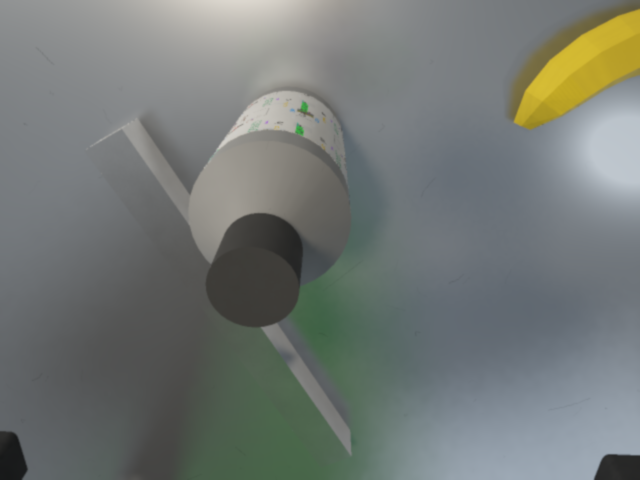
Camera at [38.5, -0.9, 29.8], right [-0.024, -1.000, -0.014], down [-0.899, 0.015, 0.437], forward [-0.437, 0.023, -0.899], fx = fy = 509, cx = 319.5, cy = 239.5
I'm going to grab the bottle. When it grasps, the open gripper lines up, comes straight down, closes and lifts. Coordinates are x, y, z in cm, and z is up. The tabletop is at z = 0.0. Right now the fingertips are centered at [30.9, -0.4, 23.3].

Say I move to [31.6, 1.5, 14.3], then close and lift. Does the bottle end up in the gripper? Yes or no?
Yes

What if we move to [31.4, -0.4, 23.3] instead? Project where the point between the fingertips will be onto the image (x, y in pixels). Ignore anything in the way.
[308, 440]
